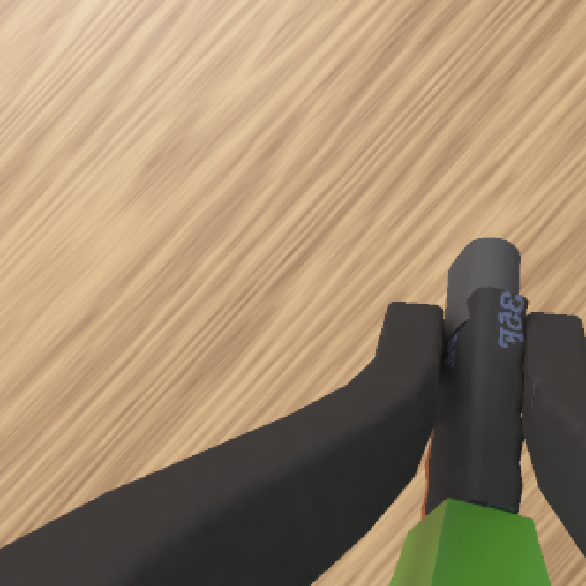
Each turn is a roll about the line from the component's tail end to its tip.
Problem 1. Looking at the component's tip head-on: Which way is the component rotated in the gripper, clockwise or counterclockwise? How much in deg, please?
Counterclockwise, 21 degrees
